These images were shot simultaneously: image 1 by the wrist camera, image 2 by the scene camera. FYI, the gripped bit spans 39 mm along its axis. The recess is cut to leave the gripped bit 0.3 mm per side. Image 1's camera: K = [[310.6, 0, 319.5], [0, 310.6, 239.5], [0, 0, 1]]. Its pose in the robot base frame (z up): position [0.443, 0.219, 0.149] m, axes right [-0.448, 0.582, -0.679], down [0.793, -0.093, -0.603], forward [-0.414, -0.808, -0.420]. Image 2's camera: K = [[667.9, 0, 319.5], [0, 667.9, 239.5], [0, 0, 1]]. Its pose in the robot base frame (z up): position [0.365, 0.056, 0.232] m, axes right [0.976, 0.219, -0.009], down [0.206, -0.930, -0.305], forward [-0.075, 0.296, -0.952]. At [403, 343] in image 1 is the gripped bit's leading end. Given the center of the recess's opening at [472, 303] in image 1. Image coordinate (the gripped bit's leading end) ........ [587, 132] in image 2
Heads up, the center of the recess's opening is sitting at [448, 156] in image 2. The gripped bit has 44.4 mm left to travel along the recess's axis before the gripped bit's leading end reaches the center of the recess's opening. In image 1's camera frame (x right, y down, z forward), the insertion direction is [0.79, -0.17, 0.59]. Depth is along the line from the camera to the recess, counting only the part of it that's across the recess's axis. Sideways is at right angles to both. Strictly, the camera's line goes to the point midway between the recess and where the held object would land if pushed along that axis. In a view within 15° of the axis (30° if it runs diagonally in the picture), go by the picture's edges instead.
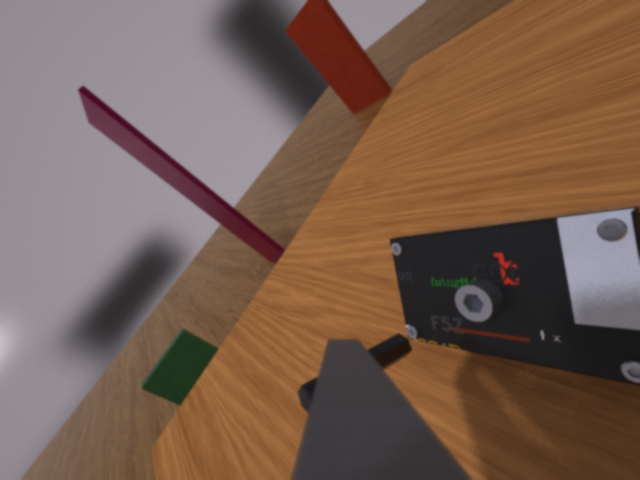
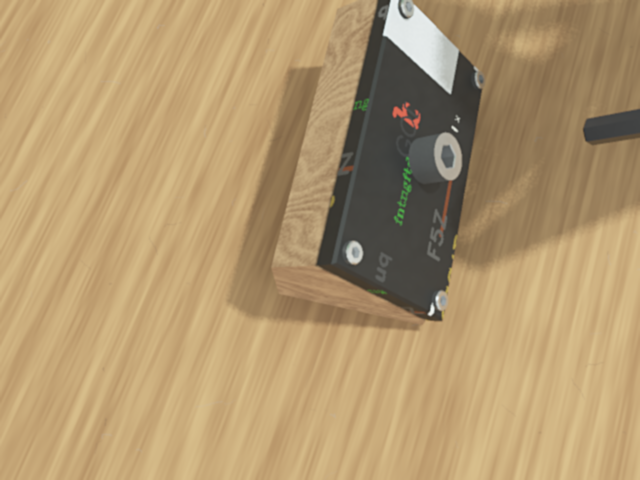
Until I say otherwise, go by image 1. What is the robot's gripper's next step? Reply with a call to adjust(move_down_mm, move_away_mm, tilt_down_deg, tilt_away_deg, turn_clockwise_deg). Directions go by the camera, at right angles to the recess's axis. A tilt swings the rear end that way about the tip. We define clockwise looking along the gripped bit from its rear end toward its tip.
adjust(-0.2, 0.0, 0, 0, -18)

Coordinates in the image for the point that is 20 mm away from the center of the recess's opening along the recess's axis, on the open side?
[445, 319]

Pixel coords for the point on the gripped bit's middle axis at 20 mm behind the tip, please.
[358, 369]

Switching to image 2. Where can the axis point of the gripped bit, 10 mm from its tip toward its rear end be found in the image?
[626, 125]

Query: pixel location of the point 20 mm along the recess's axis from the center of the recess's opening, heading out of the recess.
[505, 146]

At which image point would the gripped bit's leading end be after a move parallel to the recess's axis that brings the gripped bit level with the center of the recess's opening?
[448, 156]

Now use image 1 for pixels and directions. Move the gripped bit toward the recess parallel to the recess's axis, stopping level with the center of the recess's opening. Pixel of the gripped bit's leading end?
[473, 303]
